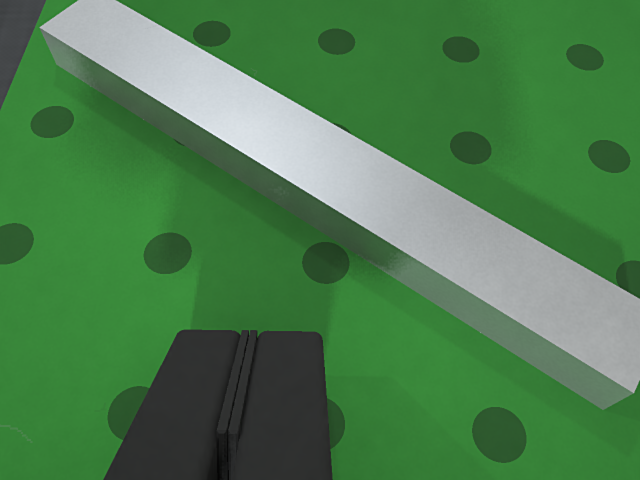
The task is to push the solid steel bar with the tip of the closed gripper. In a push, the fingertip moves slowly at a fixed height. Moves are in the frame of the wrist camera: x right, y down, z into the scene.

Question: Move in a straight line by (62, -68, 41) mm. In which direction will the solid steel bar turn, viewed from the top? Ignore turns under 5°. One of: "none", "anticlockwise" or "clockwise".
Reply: anticlockwise
